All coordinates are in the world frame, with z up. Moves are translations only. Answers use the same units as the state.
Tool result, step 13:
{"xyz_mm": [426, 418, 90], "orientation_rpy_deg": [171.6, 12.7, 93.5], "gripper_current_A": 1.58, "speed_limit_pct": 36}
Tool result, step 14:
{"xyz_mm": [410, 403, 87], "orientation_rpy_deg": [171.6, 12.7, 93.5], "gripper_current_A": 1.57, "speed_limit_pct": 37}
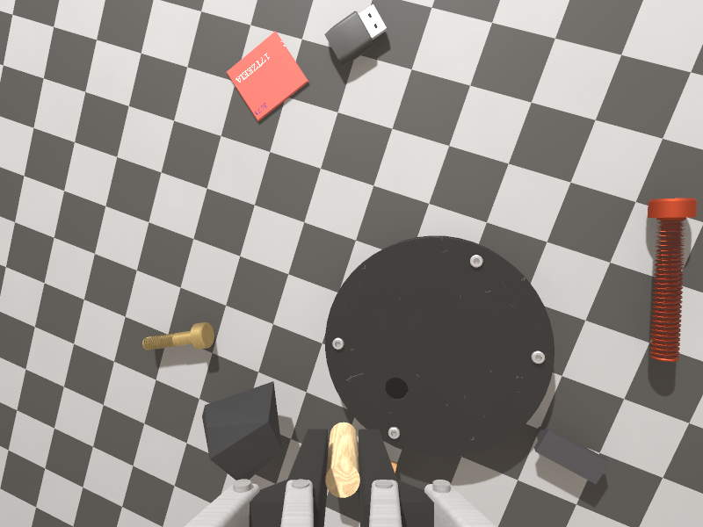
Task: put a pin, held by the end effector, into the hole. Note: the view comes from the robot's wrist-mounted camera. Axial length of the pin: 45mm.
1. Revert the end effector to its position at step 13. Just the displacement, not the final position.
[16, 15, 3]
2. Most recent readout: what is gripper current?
1.57 A
